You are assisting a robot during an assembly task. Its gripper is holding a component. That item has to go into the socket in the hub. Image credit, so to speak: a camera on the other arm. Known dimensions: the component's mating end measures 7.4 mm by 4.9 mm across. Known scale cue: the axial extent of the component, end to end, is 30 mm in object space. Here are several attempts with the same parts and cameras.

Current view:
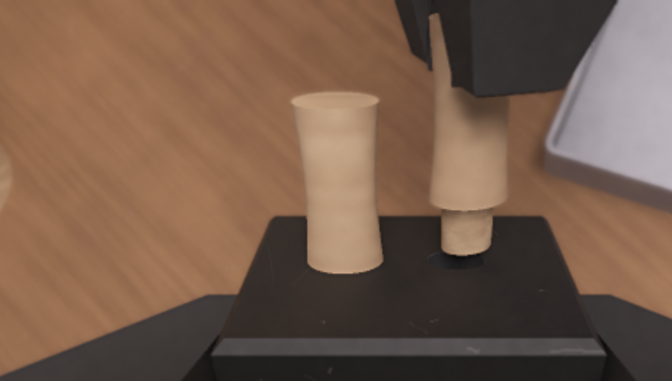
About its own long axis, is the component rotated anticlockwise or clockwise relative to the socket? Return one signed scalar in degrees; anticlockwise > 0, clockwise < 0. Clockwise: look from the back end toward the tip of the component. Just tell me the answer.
14
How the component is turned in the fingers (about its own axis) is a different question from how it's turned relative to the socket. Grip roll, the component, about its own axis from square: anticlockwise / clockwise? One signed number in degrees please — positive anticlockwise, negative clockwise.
-2
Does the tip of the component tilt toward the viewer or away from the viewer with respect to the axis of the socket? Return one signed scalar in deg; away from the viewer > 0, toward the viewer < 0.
2
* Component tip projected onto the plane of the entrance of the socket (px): [465, 259]

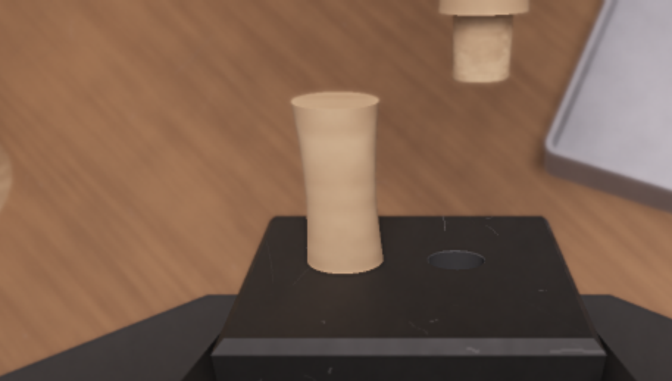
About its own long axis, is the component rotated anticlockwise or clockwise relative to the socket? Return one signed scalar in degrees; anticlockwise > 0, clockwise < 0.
6
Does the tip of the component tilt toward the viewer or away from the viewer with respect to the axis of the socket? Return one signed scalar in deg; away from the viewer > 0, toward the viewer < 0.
-2
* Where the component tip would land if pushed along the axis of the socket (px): [469, 249]

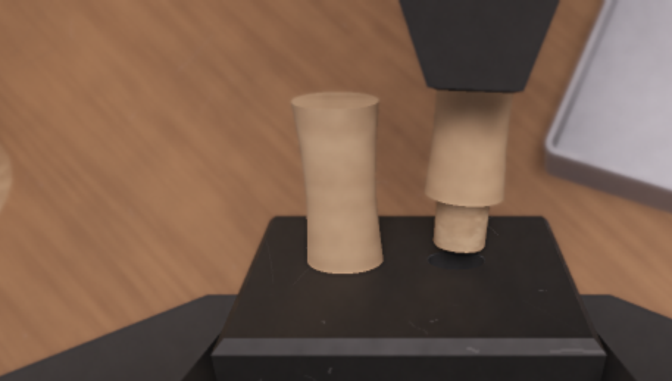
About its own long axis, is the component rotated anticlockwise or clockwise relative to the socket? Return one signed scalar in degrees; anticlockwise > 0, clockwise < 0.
-10
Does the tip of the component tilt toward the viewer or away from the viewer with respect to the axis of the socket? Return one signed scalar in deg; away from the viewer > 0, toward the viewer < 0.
-1
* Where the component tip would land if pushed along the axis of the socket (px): [457, 259]

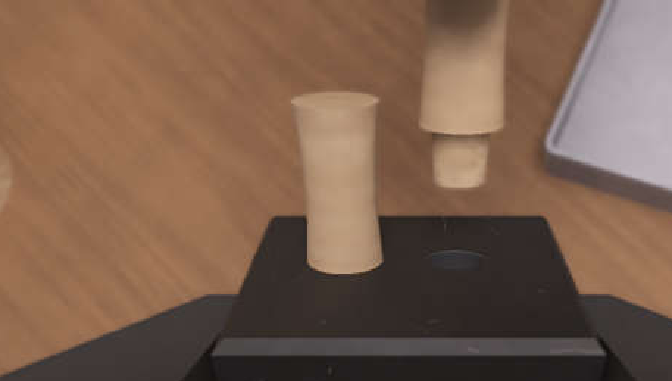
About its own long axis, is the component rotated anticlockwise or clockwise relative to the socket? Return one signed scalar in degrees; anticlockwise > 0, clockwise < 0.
0
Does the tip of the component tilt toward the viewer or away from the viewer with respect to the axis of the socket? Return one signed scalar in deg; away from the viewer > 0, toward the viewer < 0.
0
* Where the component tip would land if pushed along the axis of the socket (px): [454, 259]

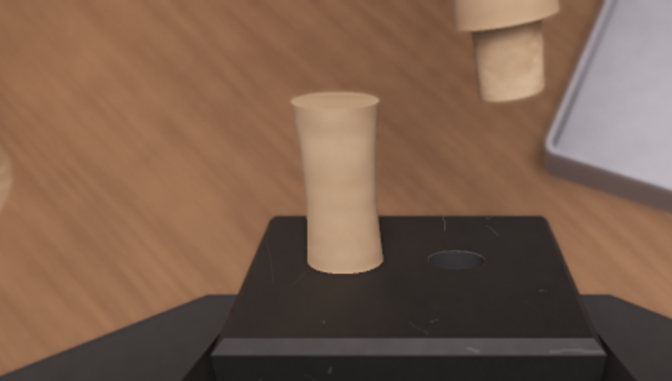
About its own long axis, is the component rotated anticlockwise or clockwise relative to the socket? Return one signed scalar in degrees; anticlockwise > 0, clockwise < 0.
2
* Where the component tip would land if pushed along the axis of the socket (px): [493, 289]

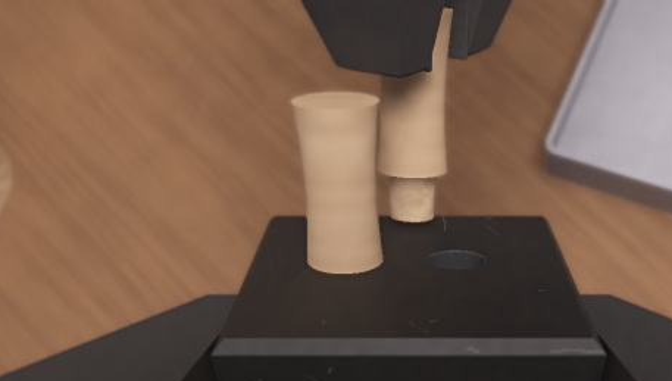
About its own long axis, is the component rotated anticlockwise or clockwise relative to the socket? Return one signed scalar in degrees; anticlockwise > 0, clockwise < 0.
-10
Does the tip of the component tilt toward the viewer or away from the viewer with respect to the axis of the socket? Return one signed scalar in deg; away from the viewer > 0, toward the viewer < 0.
-4
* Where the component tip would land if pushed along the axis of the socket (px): [411, 220]

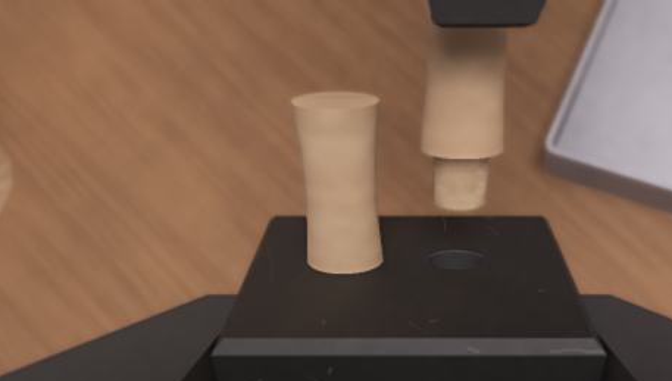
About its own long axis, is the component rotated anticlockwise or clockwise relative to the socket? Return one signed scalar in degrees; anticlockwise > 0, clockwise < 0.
0
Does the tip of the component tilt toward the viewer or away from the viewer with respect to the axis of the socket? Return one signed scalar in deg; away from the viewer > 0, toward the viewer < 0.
0
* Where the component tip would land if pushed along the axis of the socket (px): [456, 259]
